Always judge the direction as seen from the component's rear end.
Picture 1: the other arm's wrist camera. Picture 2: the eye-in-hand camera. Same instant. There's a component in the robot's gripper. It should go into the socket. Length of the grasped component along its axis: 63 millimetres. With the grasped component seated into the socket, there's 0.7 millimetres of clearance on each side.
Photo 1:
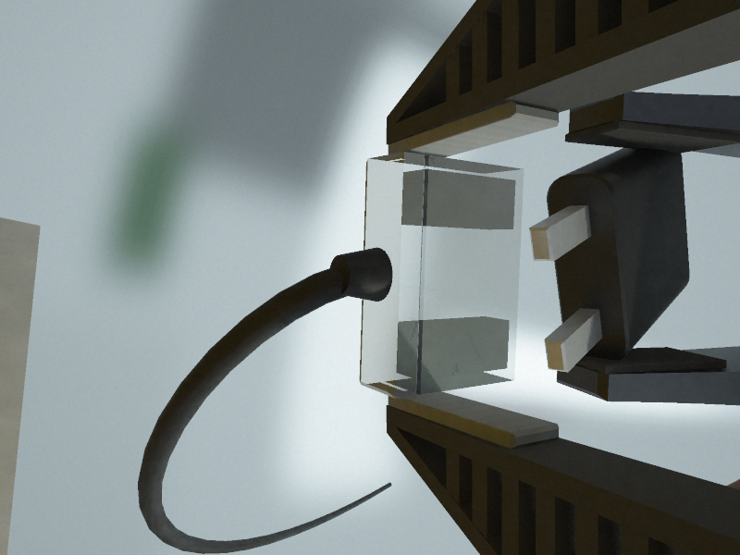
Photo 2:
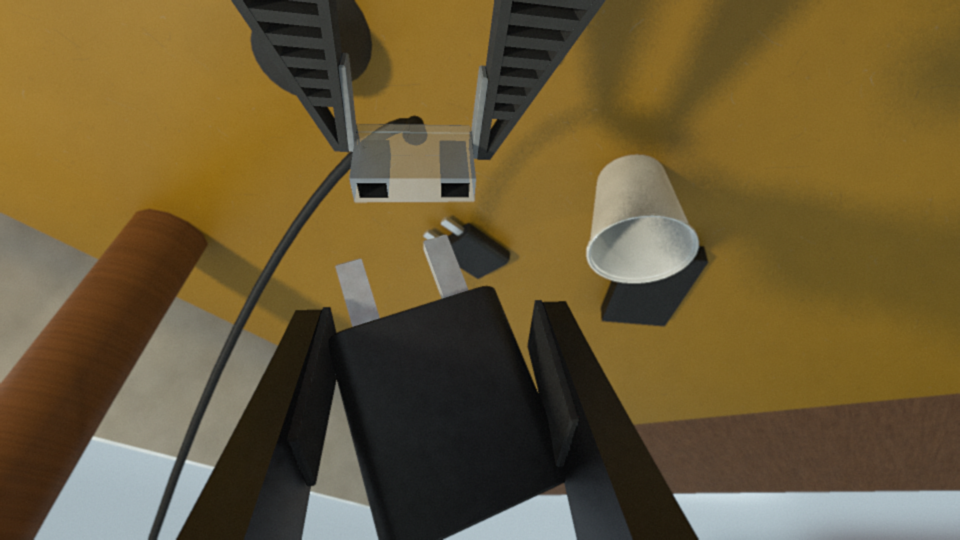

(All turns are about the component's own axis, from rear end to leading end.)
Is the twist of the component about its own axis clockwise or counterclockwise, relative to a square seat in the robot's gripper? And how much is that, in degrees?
Clockwise, 2°
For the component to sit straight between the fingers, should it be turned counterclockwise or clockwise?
Counterclockwise
